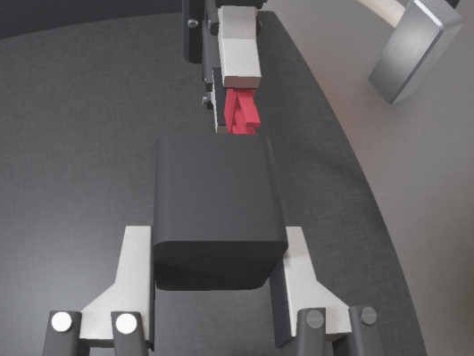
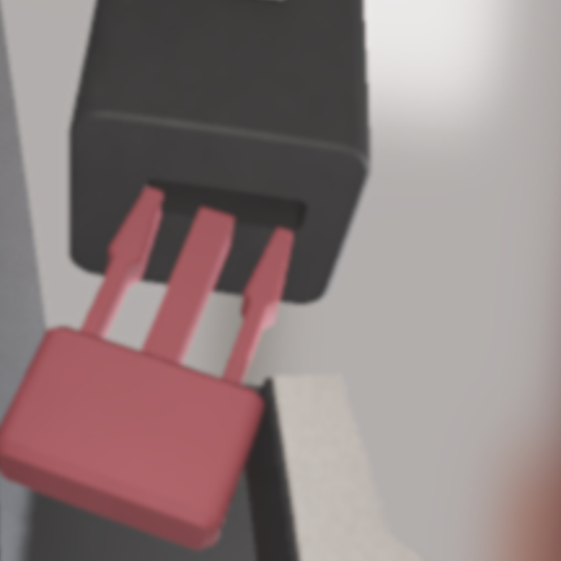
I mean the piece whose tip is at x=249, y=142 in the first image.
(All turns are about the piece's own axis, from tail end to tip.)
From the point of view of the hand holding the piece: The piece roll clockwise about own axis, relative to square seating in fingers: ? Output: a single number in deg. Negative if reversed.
-4

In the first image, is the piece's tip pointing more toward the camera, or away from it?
Toward
